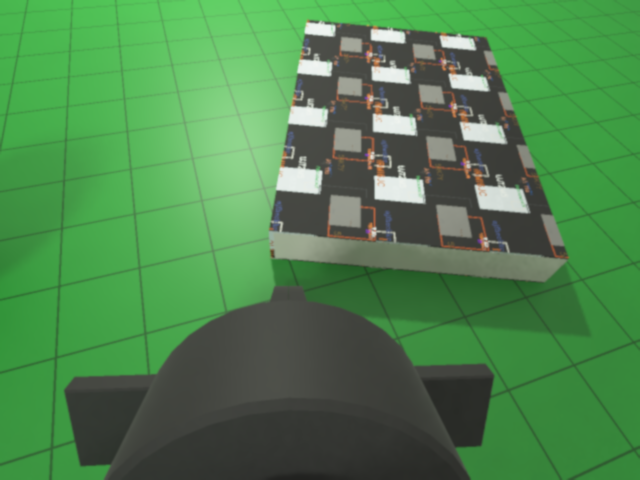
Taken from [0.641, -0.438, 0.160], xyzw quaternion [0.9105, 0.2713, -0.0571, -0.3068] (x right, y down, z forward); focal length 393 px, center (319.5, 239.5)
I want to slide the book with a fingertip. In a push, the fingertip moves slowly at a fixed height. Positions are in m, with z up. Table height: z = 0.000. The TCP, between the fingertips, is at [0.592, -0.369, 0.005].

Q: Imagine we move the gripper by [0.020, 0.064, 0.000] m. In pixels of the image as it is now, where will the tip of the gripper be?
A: [391, 220]

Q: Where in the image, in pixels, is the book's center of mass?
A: [401, 124]

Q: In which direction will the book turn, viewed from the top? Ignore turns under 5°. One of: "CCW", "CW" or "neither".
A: CCW
